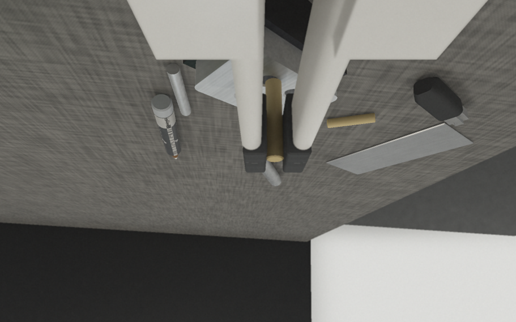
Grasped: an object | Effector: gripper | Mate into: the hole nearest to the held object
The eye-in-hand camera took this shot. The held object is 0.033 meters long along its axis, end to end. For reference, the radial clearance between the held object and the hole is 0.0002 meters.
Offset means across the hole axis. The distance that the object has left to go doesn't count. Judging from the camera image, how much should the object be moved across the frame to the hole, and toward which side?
2.2 mm toward the left
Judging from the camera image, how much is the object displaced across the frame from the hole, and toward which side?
2.2 mm toward the right
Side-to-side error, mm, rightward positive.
2.2 mm
